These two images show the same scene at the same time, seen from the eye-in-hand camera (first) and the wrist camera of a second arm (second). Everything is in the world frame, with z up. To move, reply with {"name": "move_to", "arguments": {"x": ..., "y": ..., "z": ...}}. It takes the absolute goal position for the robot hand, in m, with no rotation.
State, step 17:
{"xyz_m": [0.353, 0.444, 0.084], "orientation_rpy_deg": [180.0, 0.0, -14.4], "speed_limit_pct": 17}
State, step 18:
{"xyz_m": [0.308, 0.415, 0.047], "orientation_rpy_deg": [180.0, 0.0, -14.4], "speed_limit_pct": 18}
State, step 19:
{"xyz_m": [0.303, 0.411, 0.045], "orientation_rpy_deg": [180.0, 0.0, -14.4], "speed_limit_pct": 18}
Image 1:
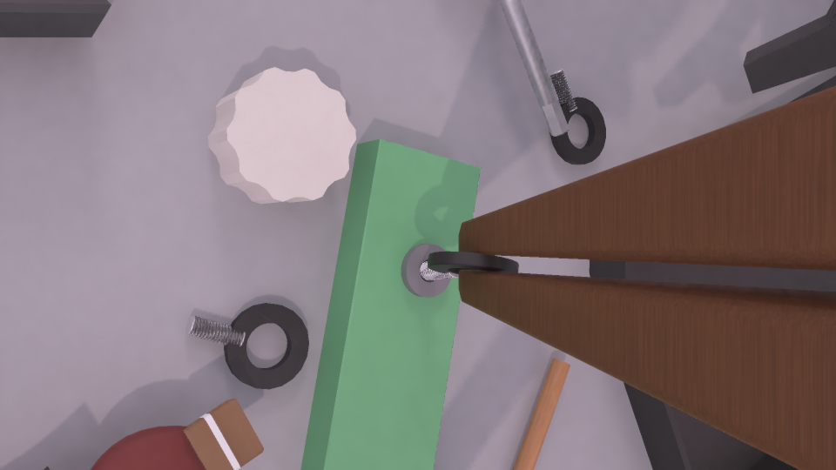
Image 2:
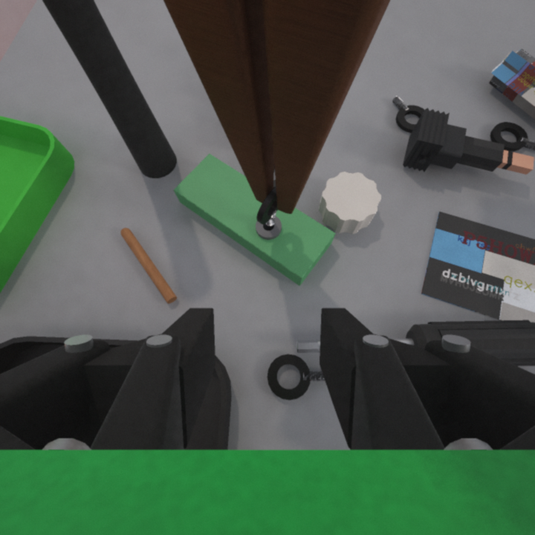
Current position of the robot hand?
[0.303, 0.411, 0.045]
